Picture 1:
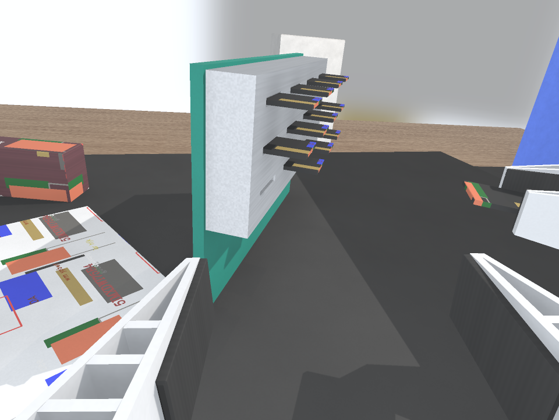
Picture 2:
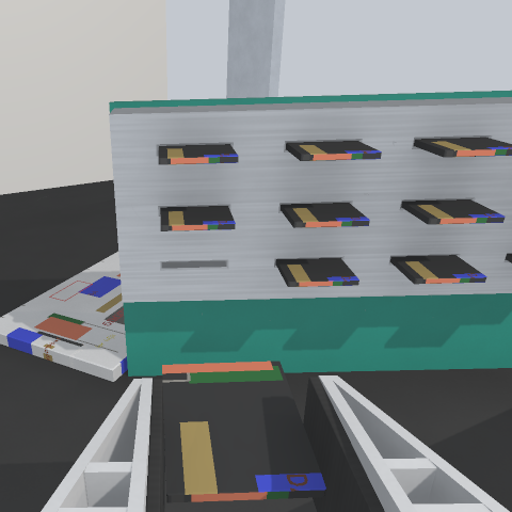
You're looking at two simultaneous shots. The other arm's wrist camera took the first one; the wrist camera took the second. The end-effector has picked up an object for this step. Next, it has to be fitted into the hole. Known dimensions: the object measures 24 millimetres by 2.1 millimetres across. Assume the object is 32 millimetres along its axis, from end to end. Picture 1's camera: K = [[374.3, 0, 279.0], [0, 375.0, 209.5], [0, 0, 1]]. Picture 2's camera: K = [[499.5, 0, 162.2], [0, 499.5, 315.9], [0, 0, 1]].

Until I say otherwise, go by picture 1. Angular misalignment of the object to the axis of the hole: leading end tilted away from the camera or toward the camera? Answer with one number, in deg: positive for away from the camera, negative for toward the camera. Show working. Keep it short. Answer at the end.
Leading end at (467, 191)
20 mm back along its center line: (517, 202)
If it were straight, that would be at (519, 199)
The difference has a component of 0.8 px away from the camera
At about 0.98 px/mm, that's 0.8 / 0.98 = 0.8 mm
Its rear end leans asin(0.8 / 20) = 2° that way, so its leading end points toward the camera
Answer: -2
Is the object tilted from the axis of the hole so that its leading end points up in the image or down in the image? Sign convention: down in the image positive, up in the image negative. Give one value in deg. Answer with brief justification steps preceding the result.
Leading end at (467, 191)
20 mm back along its center line: (517, 202)
If it were straight, that would be at (519, 199)
The difference has a component of 2.6 px down in the image
At about 2.42 px/mm, that's 2.6 / 2.42 = 1.1 mm
Its rear end leans asin(1.1 / 20) = 3° that way, so its leading end points up in the image
Answer: -3
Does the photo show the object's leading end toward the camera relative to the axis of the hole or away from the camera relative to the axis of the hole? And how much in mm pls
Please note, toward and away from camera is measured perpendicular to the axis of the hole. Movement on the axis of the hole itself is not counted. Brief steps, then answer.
Picture 1: leading end at (467, 191), hole at (268, 186)
Picture 2: leading end at (220, 366), hole at (194, 265)
Let g be the gap along the axis, d the offset away from picture 1's camera, and s the offset downward in picture 1
s ≈ -13.0 mm
In picture 1 it looks 84.4 mm out along the axis: 0.97 g + 0.24 d + 0.01 s = 84.4
In picture 2 it looks 2.3 mm across the axis (right is positive): 0.88 d - 0.47 s = 2.3
Solving: g = 88.2 mm, d = -4.3 mm
Answer: 4.3 mm toward
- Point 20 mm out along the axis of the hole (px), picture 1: (307, 193)
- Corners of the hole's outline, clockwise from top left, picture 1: (274, 176), (274, 180), (260, 197), (260, 192)
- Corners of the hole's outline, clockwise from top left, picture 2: (161, 262), (227, 261), (226, 267), (161, 269)
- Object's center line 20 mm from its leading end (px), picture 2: (234, 437)
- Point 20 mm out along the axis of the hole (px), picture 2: (197, 287)
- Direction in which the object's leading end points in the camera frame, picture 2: [-0.02, -0.53, 0.85]
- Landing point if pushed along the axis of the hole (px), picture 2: (195, 229)
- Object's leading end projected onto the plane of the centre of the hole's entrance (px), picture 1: (270, 159)
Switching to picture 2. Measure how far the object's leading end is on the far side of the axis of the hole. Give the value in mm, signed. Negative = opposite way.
-13.5
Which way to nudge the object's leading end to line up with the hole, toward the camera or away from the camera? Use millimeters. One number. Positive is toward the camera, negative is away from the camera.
-13.5
